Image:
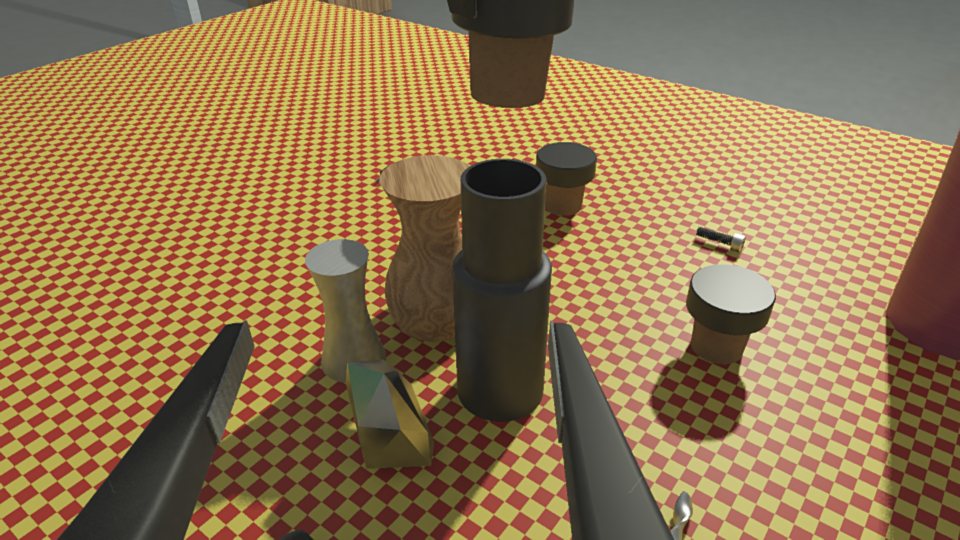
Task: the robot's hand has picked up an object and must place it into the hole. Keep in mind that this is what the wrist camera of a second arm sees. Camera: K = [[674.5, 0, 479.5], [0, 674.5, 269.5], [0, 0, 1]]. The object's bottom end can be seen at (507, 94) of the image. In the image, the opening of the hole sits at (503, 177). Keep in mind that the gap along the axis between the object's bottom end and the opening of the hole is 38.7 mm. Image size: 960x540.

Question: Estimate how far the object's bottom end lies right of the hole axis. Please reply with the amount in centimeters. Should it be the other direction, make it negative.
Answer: 0.13
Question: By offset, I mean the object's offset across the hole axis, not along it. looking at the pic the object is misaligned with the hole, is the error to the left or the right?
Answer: to the right
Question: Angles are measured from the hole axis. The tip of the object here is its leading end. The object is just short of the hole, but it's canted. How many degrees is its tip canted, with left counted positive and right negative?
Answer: +2.2°
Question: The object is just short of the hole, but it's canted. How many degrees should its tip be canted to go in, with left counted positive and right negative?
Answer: -2.2°
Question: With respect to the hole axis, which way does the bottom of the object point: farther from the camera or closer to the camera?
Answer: Closer
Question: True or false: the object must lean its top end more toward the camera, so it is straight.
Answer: True
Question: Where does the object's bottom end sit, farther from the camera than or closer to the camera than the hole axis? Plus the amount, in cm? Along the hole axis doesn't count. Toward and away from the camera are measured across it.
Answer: Closer, 0.11 cm
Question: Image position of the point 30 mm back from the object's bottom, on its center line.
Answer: (511, 18)
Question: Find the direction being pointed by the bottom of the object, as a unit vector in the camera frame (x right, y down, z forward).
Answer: [-0.03, 0.83, 0.56]
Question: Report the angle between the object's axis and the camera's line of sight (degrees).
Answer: 70.7°
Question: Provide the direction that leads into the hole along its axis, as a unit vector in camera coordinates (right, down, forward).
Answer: [0.01, 0.81, 0.59]
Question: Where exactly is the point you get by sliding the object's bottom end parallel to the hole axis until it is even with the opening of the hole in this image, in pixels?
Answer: (506, 178)
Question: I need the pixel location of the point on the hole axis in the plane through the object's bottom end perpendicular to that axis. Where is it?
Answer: (504, 93)
